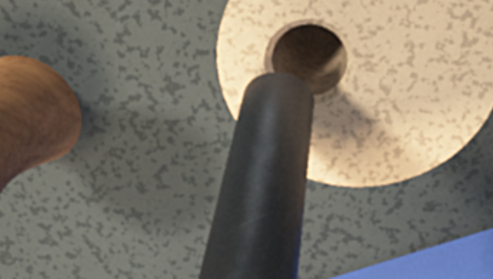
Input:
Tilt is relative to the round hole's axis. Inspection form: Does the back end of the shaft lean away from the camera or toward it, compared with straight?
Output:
The back end leans 15° away from the camera.
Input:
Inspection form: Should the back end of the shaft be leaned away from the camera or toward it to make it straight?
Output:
The back end should be leaned 15° toward the camera.
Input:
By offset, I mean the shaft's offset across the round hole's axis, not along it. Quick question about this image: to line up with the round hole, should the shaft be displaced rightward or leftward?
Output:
It should be displaced rightward.
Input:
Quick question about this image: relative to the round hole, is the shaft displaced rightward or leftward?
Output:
It's displaced leftward.
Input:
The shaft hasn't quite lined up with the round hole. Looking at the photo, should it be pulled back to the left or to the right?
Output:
It should be pulled back to the right.
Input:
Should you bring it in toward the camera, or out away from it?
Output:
In toward the camera
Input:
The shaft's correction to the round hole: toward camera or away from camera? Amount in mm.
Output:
Toward camera, 7 mm.
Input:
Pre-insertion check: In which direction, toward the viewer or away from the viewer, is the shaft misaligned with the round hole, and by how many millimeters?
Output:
Away from the viewer, 7 mm
